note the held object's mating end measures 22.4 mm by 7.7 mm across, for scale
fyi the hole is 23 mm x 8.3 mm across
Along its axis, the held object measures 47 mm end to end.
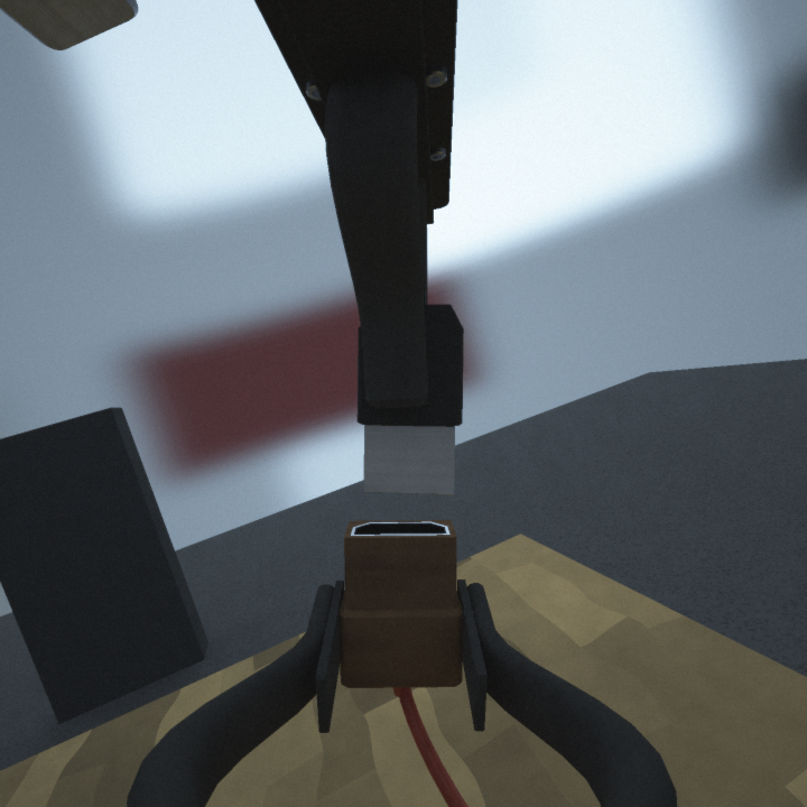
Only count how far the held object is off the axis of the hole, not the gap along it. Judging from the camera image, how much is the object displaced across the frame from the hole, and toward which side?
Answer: 2.4 mm toward the right
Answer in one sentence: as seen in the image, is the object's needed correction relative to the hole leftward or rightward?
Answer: Its needed correction is leftward.
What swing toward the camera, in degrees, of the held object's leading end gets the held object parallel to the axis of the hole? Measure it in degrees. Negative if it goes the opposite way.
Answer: -3
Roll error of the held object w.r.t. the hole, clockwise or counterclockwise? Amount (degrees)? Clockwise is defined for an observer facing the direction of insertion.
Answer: 5° clockwise
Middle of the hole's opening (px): (400, 528)
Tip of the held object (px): (409, 490)
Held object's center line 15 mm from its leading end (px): (410, 432)
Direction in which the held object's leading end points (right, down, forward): [-0.01, 1.00, 0.02]
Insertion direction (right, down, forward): [0.01, 1.00, 0.08]
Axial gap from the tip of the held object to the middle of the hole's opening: 0.0098 m
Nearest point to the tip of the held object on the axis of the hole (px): (400, 491)
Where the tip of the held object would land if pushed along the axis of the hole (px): (409, 528)
